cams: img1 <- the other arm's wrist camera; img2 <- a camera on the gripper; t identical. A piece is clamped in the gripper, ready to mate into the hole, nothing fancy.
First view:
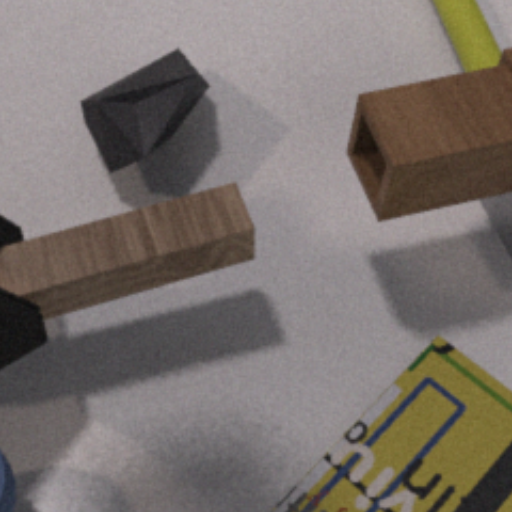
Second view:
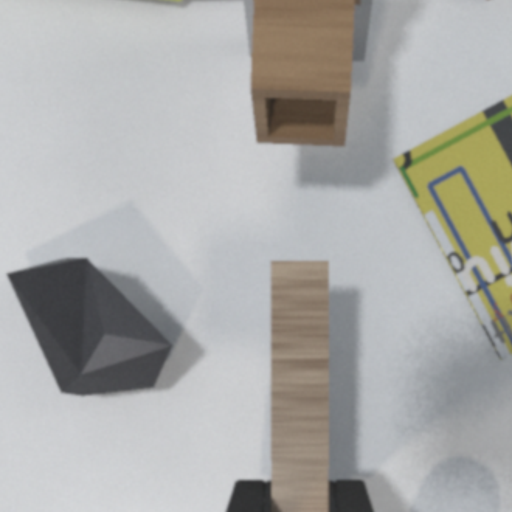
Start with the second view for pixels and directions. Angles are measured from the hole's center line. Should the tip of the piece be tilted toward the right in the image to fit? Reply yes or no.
yes

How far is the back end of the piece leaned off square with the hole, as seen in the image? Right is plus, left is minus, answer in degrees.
2°

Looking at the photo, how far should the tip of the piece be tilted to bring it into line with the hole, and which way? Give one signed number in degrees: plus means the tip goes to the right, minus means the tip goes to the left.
2°

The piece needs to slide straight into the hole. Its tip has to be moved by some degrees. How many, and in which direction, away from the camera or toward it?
3 degrees, away from the camera.

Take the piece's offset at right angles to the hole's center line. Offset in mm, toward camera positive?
-10.5 mm

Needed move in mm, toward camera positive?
10.5 mm

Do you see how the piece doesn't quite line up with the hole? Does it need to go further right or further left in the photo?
It needs to go further left.

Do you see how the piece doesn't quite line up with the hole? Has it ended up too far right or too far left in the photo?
It's ended up too far right.

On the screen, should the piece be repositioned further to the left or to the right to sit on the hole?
It should be repositioned further to the left.
